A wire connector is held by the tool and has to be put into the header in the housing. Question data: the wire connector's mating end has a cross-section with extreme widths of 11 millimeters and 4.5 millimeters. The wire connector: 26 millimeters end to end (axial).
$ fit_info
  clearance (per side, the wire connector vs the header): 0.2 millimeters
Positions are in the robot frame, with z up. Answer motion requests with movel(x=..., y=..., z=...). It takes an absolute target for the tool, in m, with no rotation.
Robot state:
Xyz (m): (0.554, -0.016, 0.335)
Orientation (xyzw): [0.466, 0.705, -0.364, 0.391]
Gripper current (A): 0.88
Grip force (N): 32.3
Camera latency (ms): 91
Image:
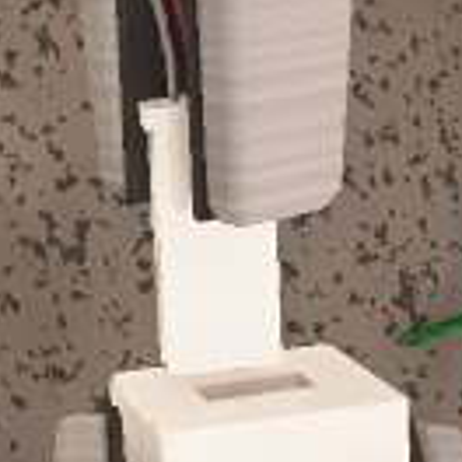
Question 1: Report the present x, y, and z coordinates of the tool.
(0.554, -0.016, 0.335)
